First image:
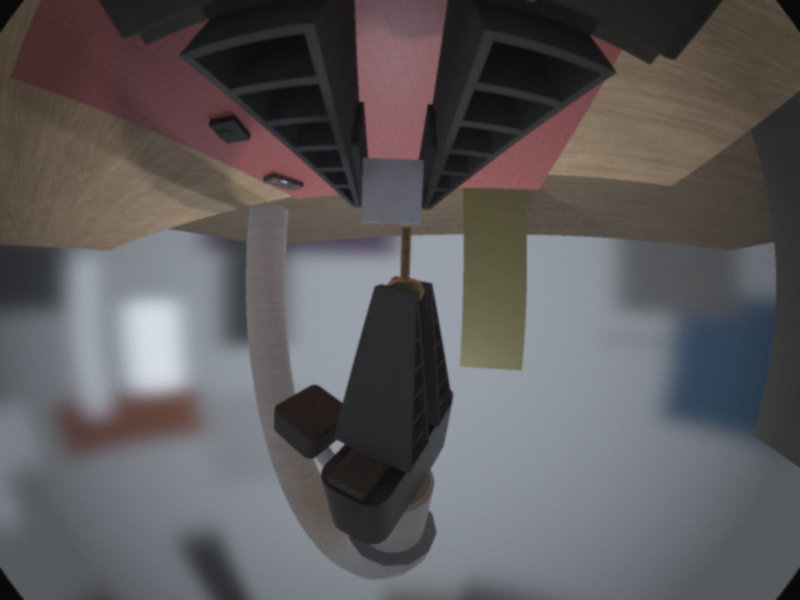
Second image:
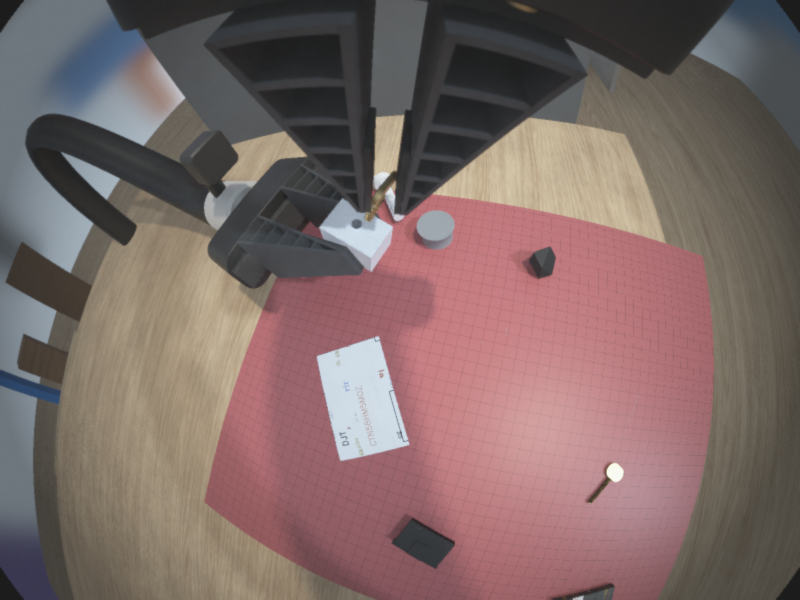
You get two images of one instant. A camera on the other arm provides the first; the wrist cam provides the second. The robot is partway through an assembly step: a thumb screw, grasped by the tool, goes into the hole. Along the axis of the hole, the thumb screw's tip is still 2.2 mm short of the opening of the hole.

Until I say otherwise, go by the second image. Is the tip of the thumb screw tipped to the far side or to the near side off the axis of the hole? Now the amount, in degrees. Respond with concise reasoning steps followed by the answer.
Tip at (368, 218)
30 mm back along its center line: (384, 187)
If it were straight, that would be at (367, 179)
The difference has a component of 7.5 px to the near side
At about 2.24 px/mm, that's 7.5 / 2.24 = 3.3 mm
Its back end leans asin(3.3 / 30) = 6° that way, so its tip points to the far side
So: Far side, 6 degrees
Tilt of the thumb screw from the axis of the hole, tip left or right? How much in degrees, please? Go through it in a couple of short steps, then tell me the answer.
Tip at (368, 218)
30 mm back along its center line: (384, 187)
If it were straight, that would be at (367, 179)
The difference has a component of 16.5 px right
At about 2.79 px/mm, that's 16.5 / 2.79 = 5.9 mm
Its back end leans asin(5.9 / 30) = 11° that way, so its tip points left
So: Left, 11 degrees
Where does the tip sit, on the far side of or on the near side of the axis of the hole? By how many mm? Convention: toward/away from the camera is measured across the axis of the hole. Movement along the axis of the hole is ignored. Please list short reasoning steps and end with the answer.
The second image: tip at (368, 218), hole at (356, 223)
The first image: tip at (406, 224), hole at (394, 219)
Let g be the gap along the axis, d the offset away from the second image's camera, and s the offset to the right in the second image
s ≈ 5.5 mm
In the second image it looks 2.1 mm out along the axis: 0.46 g + 0.89 d - 0.04 s = 2.1
In the first image it looks 1.9 mm out along the axis: 0.99 g + 0.06 d - 0.08 s = 1.9
Solving: g = 2.3 mm, d = 1.4 mm
So: Far side, 1.4 mm
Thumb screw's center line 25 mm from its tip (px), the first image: (404, 282)
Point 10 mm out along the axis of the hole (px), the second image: (355, 213)
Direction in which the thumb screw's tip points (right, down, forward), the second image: [-0.29, 0.12, 0.95]
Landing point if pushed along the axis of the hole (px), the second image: (368, 220)
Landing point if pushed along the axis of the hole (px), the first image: (406, 218)
